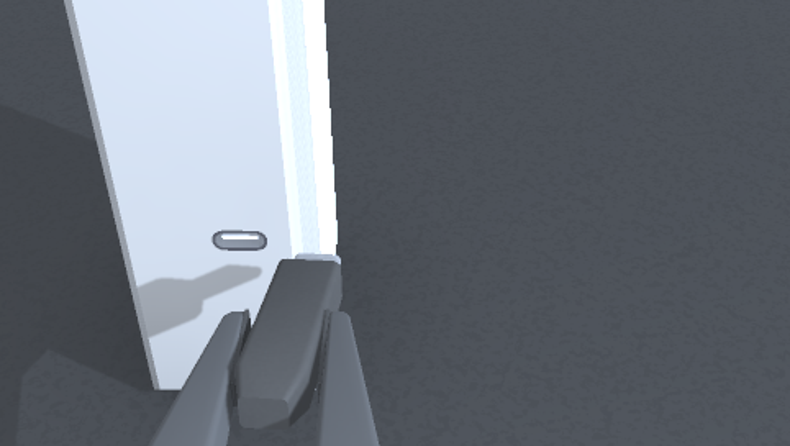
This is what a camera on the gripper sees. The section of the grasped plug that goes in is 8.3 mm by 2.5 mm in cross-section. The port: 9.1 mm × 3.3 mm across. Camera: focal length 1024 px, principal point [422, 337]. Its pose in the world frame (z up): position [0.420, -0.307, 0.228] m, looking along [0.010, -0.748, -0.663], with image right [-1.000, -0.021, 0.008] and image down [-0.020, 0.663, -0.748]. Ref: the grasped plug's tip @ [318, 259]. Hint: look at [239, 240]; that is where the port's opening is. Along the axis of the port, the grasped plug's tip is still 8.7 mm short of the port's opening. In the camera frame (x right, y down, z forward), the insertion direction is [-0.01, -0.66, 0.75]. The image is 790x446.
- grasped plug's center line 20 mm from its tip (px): [296, 319]
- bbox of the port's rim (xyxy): [215, 233, 264, 247]
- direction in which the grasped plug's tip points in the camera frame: [0.09, -0.55, 0.83]
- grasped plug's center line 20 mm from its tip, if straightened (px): [309, 333]
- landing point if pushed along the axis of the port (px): [321, 230]

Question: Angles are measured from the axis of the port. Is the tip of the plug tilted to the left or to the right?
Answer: The tip is tilted to the right.

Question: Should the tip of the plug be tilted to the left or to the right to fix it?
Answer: The tip should be tilted to the left.

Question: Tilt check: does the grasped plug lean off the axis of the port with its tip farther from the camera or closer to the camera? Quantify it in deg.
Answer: 7 degrees farther

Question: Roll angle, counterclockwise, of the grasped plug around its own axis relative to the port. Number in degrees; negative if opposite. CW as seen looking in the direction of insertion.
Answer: 0

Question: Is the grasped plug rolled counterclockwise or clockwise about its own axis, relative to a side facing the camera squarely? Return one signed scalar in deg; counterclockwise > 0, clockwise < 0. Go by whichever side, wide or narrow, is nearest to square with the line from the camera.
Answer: 20

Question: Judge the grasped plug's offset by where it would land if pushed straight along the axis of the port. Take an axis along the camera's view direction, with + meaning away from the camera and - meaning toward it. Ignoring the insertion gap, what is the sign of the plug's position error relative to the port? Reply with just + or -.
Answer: -

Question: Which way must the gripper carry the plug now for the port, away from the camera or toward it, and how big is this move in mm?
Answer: Away from the camera, 5.6 mm.

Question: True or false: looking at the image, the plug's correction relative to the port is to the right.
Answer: False

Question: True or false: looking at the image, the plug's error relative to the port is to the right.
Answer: True

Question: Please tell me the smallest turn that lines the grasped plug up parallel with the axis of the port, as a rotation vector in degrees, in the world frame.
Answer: [-8, 0, 5]

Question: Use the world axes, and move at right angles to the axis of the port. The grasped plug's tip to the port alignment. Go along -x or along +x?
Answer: +x

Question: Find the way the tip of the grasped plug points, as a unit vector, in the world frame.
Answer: [-0.07, -0.99, -0.14]
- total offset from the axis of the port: 0.0154 m
